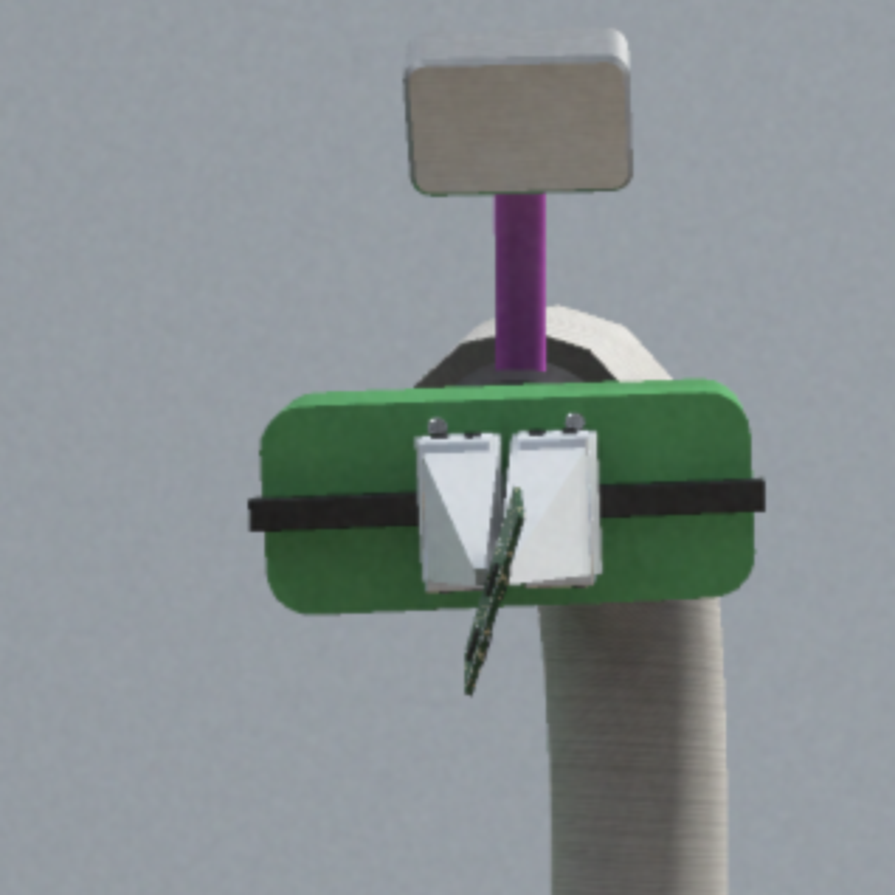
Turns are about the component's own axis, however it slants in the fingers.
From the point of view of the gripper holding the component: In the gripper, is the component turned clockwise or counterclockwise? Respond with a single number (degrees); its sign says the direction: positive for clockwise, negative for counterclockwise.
-19
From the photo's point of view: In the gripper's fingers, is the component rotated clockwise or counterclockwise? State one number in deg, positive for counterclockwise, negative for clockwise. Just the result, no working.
-19
